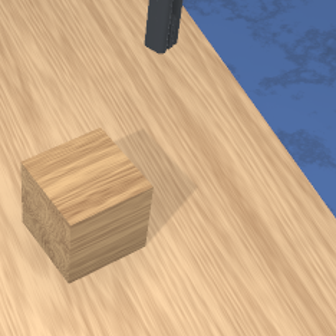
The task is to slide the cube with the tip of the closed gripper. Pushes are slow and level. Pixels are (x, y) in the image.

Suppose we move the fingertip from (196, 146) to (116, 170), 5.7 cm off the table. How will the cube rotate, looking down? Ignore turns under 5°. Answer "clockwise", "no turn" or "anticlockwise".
no turn
